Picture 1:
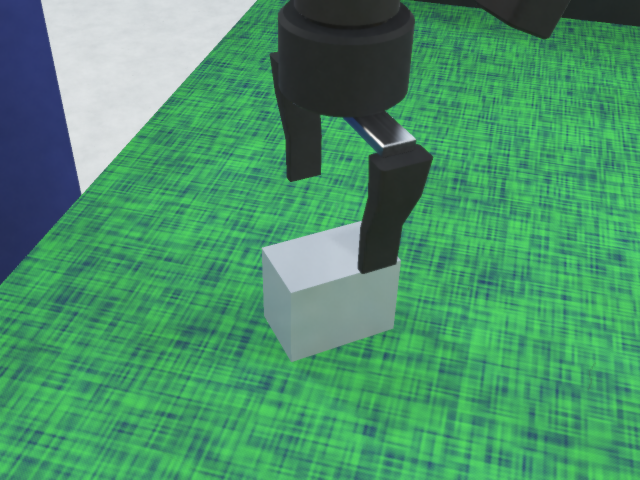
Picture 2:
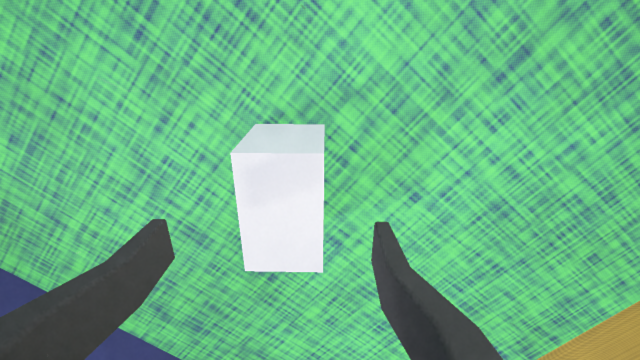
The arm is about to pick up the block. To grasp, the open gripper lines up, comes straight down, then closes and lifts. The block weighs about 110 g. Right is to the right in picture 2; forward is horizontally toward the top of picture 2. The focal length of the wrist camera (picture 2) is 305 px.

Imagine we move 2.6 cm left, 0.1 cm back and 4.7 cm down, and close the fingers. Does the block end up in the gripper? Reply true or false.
false

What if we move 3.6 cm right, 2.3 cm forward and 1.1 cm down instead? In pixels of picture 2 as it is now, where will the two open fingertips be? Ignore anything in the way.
[262, 174] and [464, 176]
